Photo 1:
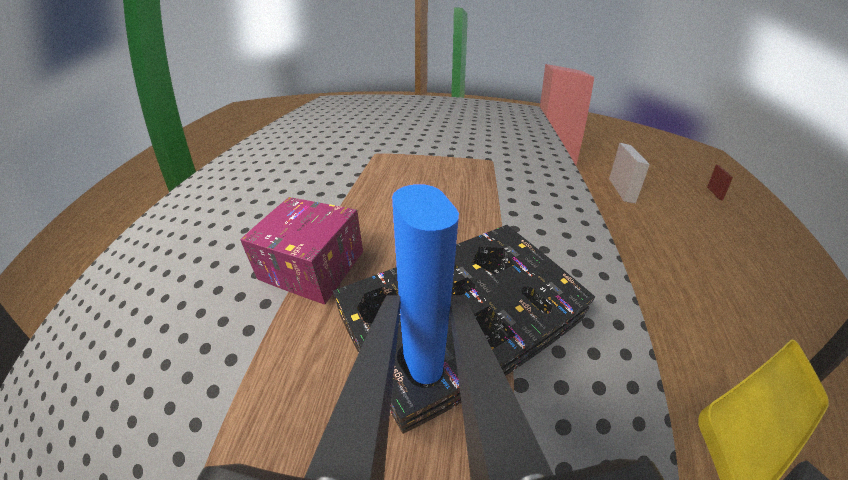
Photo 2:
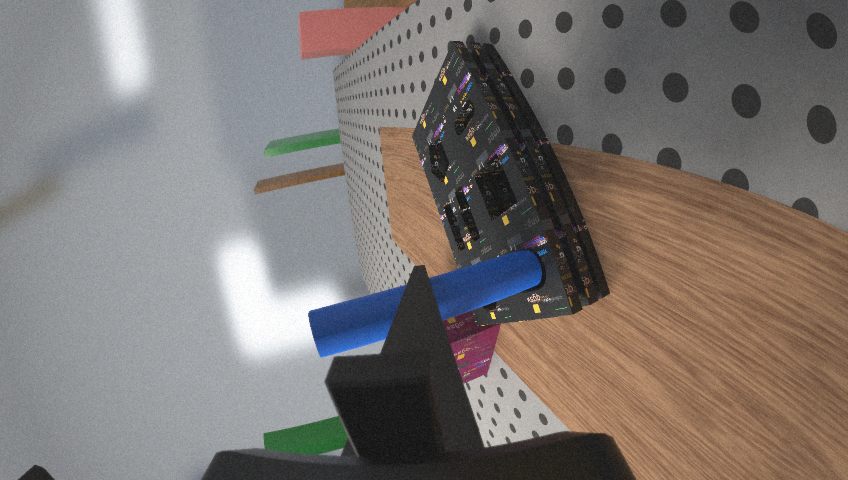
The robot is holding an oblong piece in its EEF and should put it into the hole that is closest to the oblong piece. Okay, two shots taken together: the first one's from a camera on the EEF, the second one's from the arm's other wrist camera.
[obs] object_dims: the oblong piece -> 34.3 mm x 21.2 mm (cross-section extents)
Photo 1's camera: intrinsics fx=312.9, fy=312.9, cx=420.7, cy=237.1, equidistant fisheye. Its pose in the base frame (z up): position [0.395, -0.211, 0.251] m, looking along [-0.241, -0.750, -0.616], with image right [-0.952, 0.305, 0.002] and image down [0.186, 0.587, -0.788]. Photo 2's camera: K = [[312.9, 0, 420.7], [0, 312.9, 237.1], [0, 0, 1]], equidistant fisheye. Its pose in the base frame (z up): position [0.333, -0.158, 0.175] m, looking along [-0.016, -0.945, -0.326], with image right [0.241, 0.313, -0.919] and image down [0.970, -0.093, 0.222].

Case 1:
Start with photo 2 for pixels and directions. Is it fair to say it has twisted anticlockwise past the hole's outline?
No
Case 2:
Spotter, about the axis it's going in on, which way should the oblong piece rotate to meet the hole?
Counterclockwise
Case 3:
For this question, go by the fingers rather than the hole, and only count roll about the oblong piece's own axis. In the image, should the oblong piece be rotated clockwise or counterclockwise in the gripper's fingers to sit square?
clockwise
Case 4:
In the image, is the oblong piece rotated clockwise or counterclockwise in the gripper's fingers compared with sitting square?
counterclockwise
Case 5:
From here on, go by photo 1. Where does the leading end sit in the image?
(422, 361)
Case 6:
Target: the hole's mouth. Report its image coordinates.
(420, 363)
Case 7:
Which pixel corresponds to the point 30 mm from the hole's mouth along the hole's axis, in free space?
(420, 339)
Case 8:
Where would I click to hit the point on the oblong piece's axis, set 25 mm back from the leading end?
(423, 341)
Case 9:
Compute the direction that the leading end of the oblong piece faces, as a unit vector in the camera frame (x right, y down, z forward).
[0.00, 0.79, 0.62]
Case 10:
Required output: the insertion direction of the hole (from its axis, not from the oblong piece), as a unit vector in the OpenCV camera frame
[0.00, 0.79, 0.62]
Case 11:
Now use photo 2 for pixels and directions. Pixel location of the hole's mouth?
(525, 271)
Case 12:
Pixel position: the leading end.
(522, 268)
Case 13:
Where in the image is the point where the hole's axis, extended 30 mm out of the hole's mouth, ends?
(483, 286)
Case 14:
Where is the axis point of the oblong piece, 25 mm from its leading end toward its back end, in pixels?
(487, 281)
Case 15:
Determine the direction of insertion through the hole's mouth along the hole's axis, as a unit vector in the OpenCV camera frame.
[0.92, -0.22, 0.33]
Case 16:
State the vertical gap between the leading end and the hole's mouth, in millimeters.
1
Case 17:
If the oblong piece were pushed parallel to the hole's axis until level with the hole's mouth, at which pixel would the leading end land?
(524, 268)
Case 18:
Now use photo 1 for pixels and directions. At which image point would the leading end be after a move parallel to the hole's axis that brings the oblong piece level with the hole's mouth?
(422, 362)
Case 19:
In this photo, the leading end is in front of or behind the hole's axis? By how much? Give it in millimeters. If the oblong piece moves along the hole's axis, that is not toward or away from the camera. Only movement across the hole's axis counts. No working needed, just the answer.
1 mm behind
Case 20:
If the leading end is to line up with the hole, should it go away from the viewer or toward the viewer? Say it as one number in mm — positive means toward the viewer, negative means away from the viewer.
1
